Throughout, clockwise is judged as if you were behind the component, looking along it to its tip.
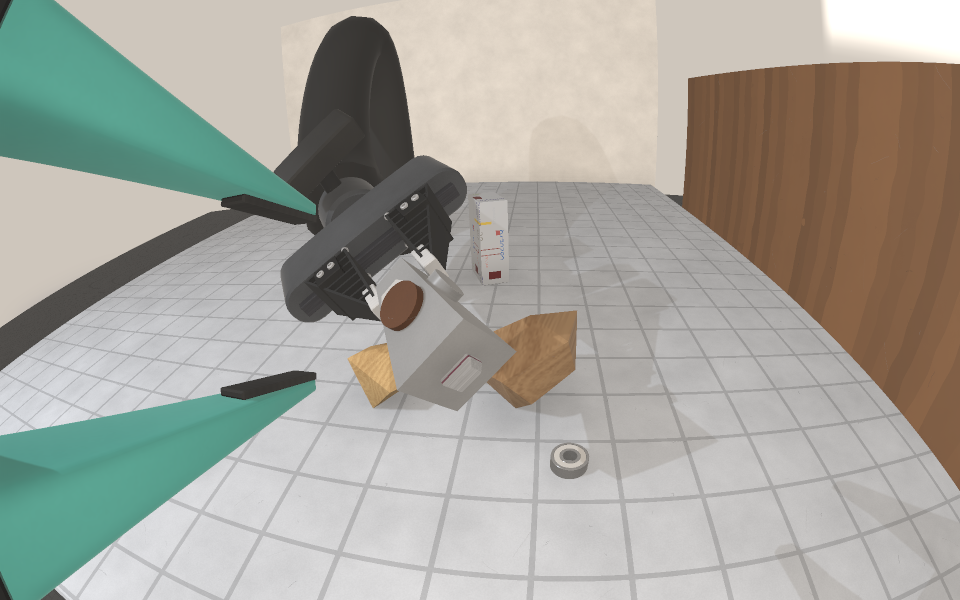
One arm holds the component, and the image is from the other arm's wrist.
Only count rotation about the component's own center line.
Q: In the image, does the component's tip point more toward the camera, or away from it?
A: toward
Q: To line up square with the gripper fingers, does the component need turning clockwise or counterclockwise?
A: counterclockwise
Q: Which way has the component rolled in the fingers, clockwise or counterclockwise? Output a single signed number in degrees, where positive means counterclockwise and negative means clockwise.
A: -14
